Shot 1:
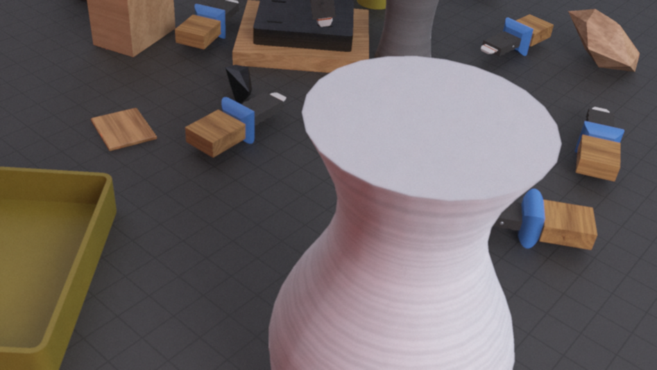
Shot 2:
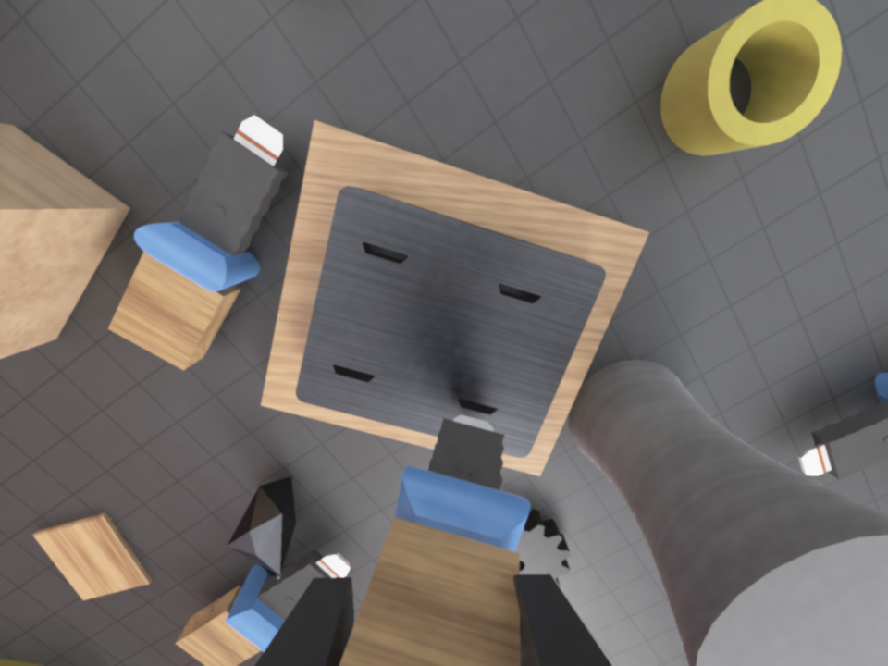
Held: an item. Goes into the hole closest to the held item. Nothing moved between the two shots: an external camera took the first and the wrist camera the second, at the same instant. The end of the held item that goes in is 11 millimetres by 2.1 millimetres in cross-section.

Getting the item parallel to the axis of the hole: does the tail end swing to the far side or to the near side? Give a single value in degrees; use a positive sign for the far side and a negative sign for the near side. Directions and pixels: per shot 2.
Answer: 0.0
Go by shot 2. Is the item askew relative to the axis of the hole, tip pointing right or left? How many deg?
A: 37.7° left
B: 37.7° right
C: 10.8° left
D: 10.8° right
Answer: D
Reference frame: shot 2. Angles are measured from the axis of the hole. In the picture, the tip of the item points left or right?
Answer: right
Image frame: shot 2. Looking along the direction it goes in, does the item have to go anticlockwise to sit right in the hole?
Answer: No
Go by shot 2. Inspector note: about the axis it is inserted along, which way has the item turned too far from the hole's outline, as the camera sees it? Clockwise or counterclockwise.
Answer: counterclockwise
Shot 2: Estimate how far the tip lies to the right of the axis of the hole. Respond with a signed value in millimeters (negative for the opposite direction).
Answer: -1.5
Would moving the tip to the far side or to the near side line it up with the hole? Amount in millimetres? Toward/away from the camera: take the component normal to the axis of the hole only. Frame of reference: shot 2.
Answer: 2.8 mm to the near side
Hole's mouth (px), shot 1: (325, 26)
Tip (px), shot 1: (325, 25)
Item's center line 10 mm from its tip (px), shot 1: (323, 12)
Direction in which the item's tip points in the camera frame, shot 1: [0.10, 0.73, 0.68]
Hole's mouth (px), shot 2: (476, 407)
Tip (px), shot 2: (473, 420)
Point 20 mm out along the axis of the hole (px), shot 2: (485, 449)
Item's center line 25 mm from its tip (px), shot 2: (462, 482)
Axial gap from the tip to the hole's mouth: 1.9 mm
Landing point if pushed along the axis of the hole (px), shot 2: (473, 417)
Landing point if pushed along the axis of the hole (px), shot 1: (324, 28)
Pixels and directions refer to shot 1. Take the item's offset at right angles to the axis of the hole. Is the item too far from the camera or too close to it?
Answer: Too close to the camera, by 3.2 mm.
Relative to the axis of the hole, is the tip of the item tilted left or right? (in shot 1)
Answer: Right
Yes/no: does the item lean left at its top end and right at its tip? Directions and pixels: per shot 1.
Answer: yes
